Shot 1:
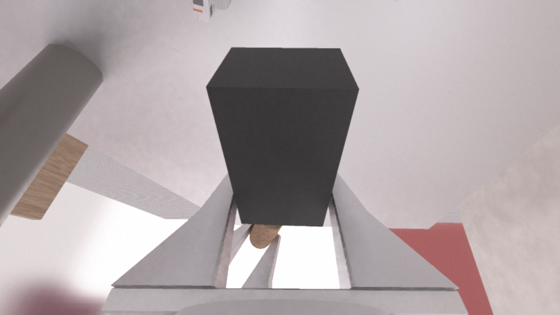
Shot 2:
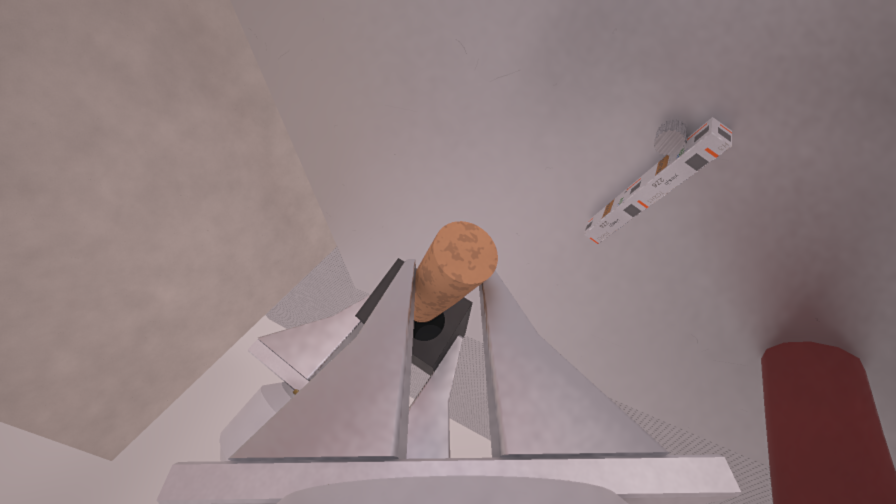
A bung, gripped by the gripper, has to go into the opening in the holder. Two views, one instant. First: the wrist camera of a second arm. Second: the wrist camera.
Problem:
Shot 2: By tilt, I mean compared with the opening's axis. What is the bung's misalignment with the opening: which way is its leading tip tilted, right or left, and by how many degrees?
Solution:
Left, 18 degrees
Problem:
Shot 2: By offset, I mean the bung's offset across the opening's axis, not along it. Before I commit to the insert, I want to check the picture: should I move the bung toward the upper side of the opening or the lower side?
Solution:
Move it toward the lower side in the picture.
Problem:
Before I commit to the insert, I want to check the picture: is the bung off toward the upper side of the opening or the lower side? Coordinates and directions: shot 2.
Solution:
It's off toward the upper side in the picture.
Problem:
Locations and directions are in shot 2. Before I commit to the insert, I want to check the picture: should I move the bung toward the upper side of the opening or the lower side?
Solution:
Move it toward the lower side in the picture.
